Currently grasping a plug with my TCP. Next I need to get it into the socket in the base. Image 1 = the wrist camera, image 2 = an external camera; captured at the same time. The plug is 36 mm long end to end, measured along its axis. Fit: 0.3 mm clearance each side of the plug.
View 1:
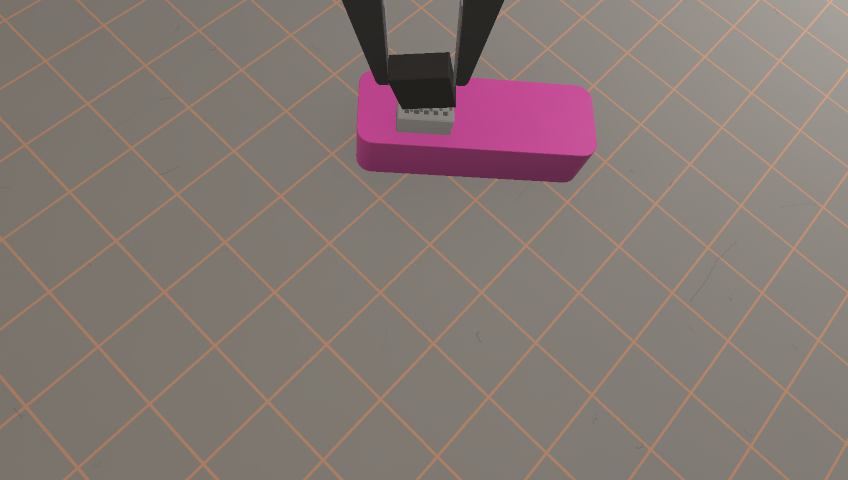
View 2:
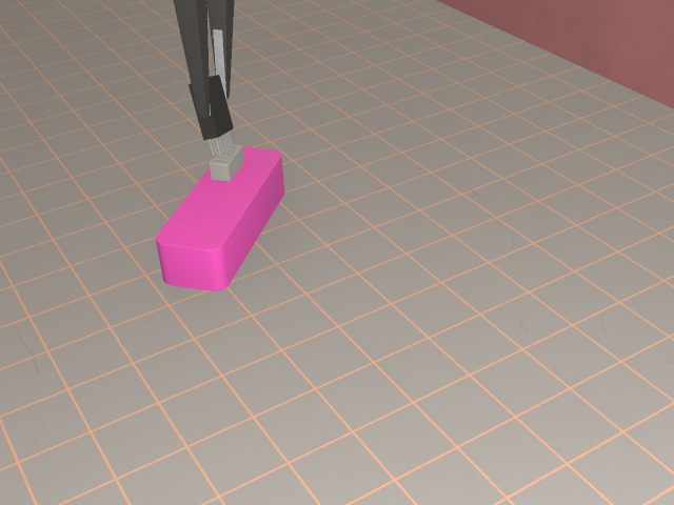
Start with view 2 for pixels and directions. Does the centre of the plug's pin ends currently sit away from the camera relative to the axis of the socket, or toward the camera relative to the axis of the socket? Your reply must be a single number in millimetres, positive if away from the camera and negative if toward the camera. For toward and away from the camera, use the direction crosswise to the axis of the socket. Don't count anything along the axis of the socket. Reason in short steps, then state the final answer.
View 2: tip at (223, 150), socket at (225, 153)
View 1: tip at (431, 105), socket at (426, 108)
Let g be the gap along the axis, d the offset away from view 2's camera, and s the offset to the right in view 2
s ≈ -1.0 mm
In view 2 it looks 1.5 mm out along the axis: 0.88 g + 0.47 d = 1.5
In view 1 it looks 1.7 mm across the axis (right is positive): -0.82 d - 0.57 s = 1.7
Solving: g = 2.4 mm, d = -1.4 mm
Final answer: -1.4

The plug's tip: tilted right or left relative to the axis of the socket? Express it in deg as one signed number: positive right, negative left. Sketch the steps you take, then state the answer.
Tip at (223, 150)
20 mm back along its center line: (212, 111)
If it were straight, that would be at (218, 113)
The difference has a component of 5.7 px left
At about 2.09 px/mm, that's 5.7 / 2.09 = 2.7 mm
Its upper end leans asin(2.7 / 20) = 8° that way, so its tip points right
Final answer: 8

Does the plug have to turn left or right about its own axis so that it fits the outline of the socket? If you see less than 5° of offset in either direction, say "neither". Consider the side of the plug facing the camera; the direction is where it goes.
neither

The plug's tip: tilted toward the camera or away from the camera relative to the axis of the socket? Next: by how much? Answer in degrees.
Toward, 19°
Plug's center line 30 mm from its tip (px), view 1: (420, 73)
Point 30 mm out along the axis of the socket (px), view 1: (437, 54)
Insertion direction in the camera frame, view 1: [-0.11, 0.35, 0.93]
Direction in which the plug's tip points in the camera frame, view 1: [0.12, 0.10, 0.99]
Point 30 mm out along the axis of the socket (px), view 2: (218, 98)
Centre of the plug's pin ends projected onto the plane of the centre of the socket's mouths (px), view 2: (223, 155)
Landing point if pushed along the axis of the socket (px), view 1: (430, 109)

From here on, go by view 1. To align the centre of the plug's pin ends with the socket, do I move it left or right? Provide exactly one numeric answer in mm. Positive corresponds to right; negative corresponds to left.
-1.7

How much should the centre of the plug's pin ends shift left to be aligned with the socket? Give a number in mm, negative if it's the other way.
1.7
